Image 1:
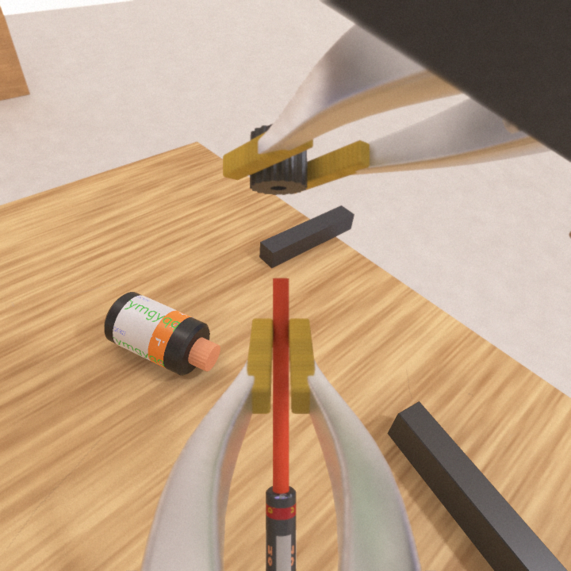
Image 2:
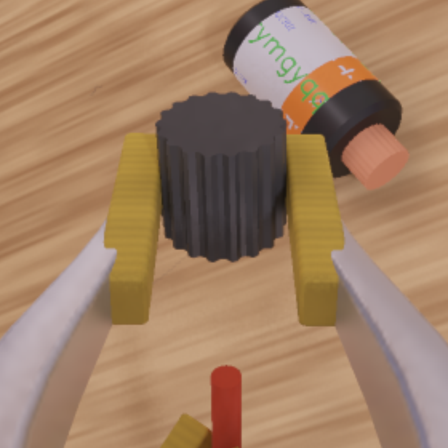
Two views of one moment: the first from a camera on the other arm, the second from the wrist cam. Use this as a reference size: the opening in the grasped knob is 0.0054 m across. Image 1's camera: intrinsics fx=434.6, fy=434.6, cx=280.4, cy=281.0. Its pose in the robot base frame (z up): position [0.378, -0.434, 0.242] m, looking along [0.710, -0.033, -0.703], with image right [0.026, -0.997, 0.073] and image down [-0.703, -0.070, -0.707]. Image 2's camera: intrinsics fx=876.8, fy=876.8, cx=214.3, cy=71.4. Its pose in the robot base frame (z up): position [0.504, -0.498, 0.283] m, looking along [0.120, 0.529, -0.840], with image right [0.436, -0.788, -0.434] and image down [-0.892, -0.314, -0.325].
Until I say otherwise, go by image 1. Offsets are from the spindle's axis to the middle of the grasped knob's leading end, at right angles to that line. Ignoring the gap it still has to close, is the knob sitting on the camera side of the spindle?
No
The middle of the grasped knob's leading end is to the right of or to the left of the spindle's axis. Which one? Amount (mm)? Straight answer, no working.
0.8 mm left
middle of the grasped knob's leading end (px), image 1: [278, 188]
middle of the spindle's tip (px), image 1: [280, 278]
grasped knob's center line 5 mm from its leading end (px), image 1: [278, 173]
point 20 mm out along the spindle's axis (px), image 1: [280, 216]
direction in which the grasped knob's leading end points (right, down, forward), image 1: [0.00, 1.00, -0.04]
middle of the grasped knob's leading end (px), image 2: [224, 223]
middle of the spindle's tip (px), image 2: [226, 376]
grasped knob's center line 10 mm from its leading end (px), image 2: [222, 167]
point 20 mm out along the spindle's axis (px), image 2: [225, 279]
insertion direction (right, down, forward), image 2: [0.01, 0.90, 0.43]
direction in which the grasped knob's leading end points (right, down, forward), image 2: [0.03, 0.89, 0.45]
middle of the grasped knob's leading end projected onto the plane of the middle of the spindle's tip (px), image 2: [226, 371]
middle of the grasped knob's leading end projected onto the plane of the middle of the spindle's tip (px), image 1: [278, 278]
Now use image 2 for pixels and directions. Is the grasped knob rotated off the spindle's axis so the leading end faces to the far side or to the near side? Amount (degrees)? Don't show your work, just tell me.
1 degree to the far side
